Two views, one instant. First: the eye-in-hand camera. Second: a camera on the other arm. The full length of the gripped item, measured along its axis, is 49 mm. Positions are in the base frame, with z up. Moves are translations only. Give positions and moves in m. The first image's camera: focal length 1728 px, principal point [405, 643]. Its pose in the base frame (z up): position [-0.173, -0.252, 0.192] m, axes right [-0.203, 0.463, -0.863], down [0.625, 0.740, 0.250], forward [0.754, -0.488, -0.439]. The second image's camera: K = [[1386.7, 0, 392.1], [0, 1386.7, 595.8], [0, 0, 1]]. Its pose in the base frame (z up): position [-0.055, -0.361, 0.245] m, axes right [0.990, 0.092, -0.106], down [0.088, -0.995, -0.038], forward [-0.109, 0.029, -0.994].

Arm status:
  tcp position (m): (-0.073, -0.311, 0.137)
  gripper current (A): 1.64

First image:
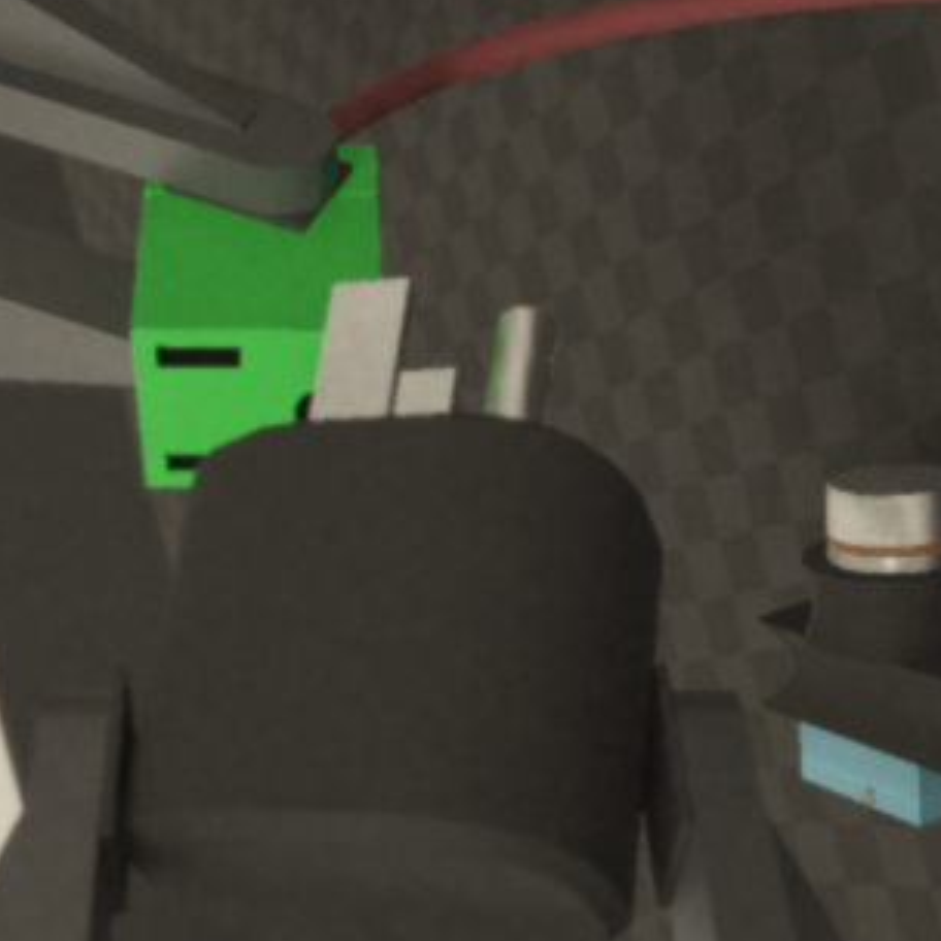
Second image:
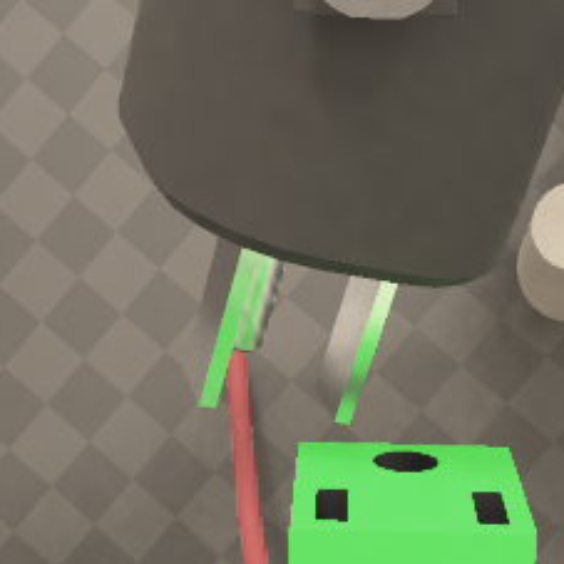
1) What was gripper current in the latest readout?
1.64 A

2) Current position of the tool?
(-0.073, -0.311, 0.137)

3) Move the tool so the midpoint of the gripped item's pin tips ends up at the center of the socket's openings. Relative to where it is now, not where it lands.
(0.017, -0.010, 0.011)
